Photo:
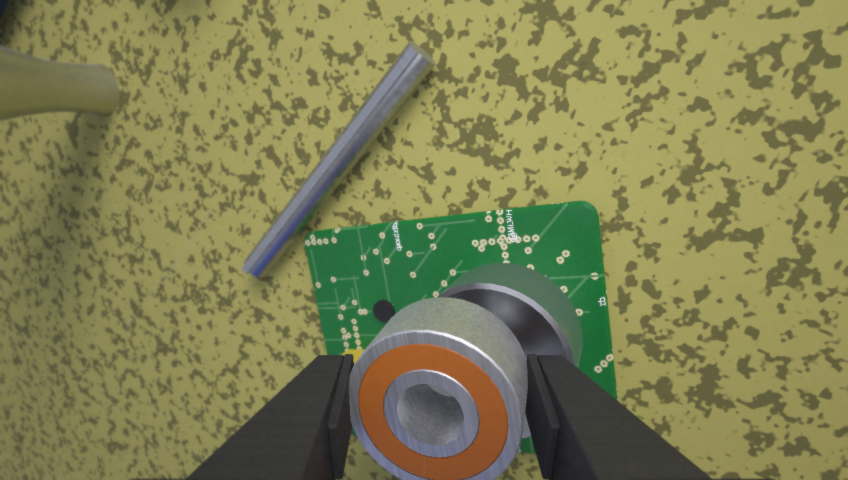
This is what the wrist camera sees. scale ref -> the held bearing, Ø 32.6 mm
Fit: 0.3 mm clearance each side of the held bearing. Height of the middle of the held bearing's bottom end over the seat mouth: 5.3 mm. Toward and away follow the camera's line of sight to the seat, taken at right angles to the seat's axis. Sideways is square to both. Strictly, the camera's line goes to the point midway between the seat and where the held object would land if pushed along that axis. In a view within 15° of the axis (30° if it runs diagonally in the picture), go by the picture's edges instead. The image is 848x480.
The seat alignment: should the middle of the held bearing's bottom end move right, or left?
right
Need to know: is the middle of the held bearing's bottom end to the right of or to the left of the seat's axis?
left
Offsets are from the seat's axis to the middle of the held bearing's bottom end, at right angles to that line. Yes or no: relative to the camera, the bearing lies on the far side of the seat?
Yes
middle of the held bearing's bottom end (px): (449, 370)
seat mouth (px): (488, 363)
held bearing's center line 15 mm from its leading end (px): (431, 412)
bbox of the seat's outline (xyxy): [417, 289, 568, 434]
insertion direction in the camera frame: [0.39, -0.21, 0.90]
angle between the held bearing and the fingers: 18°
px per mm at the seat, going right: 4.8
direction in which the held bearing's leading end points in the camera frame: [0.27, -0.25, 0.93]
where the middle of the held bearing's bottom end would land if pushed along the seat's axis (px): (457, 359)
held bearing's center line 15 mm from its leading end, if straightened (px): (420, 408)
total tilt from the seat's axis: 8°
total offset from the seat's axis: 6.9 mm
